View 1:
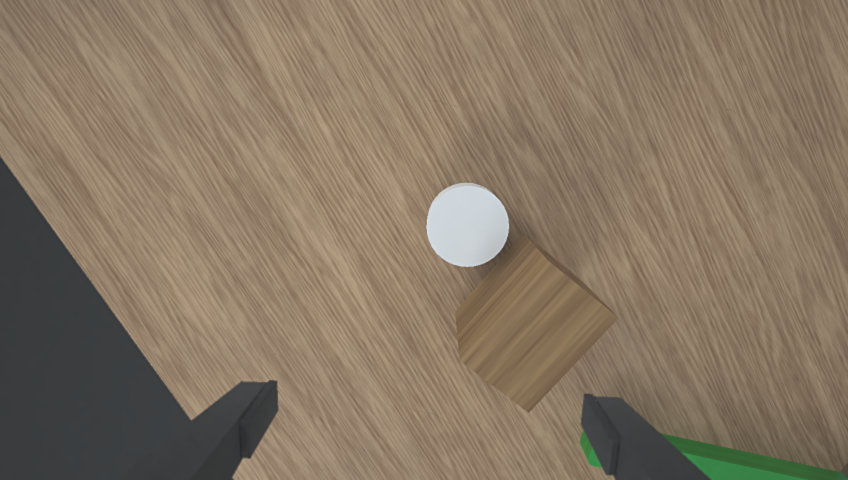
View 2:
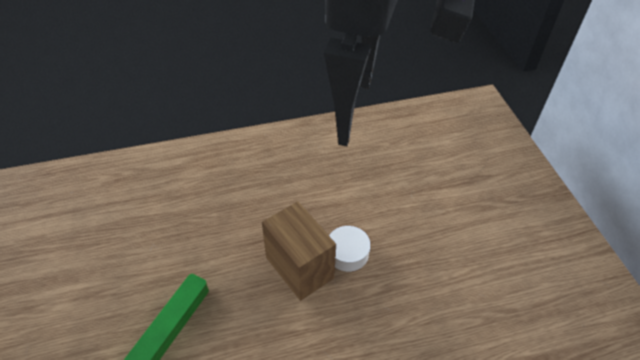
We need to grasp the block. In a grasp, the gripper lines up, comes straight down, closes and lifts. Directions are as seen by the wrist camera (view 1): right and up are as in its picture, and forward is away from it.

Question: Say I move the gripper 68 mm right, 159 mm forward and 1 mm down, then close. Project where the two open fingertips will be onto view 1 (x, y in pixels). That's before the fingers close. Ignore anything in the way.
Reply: [480, 309] and [611, 314]

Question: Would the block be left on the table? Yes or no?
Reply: No

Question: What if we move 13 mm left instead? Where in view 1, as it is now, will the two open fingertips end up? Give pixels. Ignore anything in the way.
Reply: [226, 394] and [529, 407]

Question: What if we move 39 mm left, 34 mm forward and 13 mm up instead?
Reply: [186, 321] and [421, 330]

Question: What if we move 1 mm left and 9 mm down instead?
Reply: [274, 433] and [577, 447]

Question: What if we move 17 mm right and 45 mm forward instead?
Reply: [369, 352] and [590, 361]

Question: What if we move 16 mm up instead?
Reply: [278, 329] and [581, 341]

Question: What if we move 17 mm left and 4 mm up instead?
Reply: [210, 379] and [512, 391]

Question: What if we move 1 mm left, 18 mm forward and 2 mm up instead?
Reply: [295, 366] and [558, 377]
